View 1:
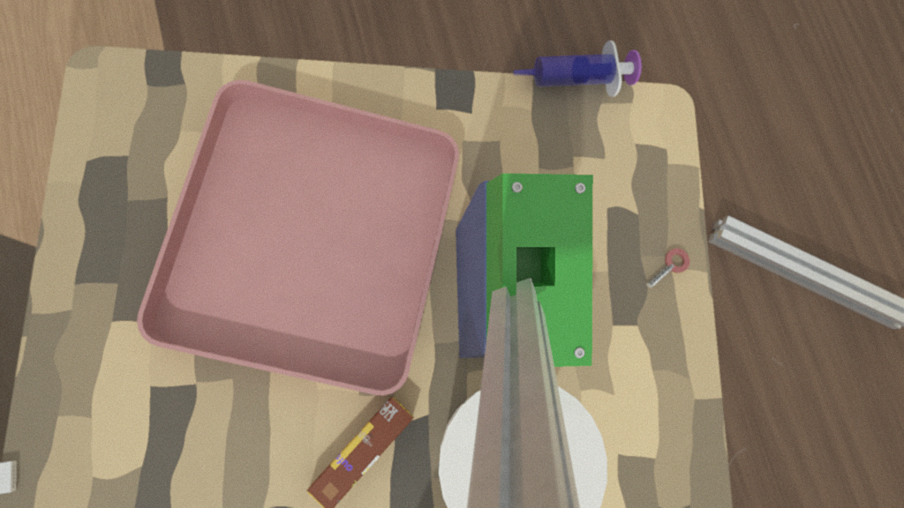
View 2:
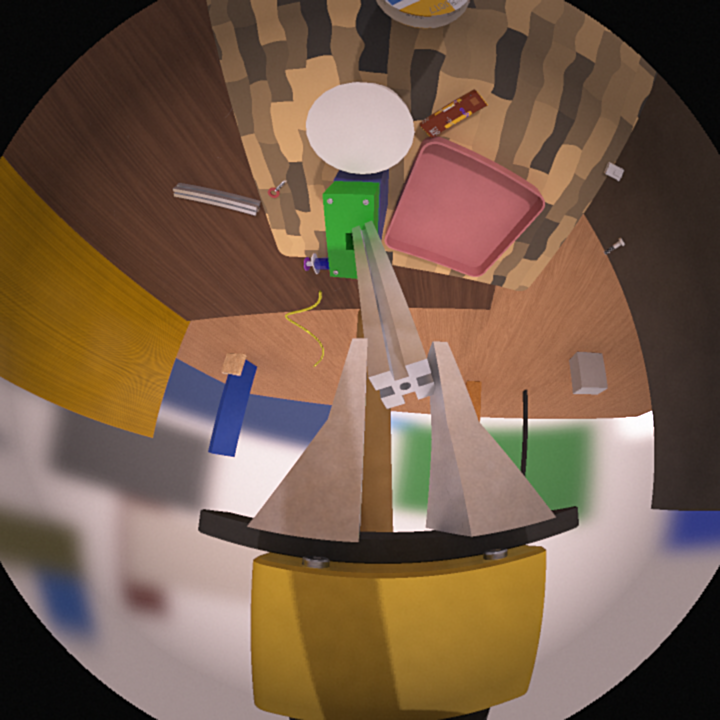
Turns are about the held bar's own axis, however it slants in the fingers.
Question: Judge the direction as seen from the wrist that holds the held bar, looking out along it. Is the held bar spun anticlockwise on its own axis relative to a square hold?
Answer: Yes

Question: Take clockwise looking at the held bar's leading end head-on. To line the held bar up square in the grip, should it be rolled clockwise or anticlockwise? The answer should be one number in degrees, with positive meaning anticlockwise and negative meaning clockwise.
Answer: 22
